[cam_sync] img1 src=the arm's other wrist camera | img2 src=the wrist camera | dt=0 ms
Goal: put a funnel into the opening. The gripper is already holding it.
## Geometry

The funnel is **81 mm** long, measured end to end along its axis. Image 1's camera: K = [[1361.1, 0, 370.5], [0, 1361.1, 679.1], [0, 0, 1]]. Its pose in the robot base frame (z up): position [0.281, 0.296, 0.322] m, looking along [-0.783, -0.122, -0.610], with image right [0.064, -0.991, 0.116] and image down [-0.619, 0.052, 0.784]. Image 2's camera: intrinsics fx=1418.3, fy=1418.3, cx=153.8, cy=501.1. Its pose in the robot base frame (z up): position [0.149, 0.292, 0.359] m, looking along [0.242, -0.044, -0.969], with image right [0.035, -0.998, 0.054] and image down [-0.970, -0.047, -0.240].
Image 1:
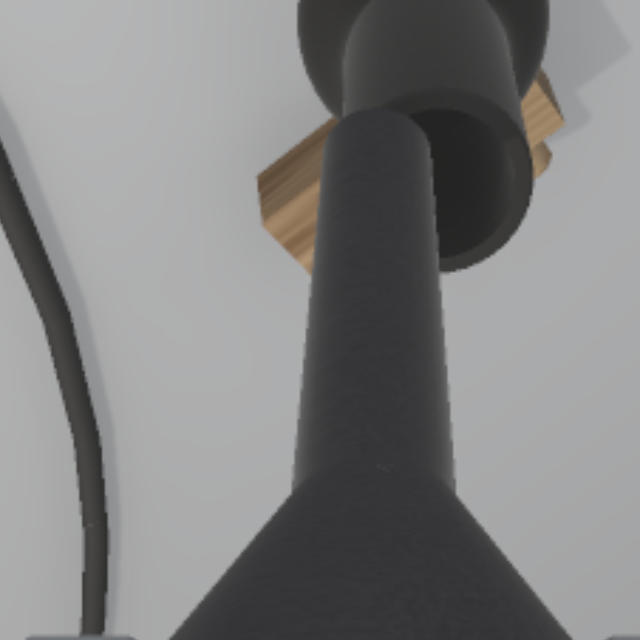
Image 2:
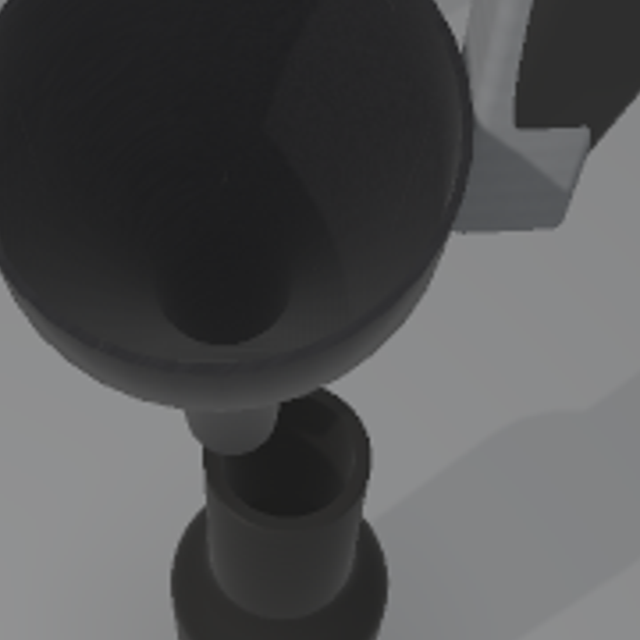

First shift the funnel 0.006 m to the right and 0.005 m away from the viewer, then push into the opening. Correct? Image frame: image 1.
Not yet. Swing the funnel's back end 11.4 deg toward the viewer, pivoting on its tip. Then make that move, and guide it straight in.
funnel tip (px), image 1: (376, 157)
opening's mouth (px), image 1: (437, 186)
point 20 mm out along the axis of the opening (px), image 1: (445, 274)
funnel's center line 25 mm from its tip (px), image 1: (375, 317)
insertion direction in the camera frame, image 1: [0.00, -0.70, 0.72]
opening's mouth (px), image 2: (287, 454)
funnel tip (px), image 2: (231, 410)
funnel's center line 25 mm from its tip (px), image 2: (227, 354)
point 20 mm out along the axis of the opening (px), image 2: (291, 382)
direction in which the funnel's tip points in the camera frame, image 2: [0.07, 0.18, 0.98]
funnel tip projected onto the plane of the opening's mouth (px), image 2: (231, 422)
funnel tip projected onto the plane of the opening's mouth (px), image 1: (376, 143)
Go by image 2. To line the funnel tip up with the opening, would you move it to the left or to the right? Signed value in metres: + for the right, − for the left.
0.007
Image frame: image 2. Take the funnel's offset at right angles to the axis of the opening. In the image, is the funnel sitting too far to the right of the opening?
No
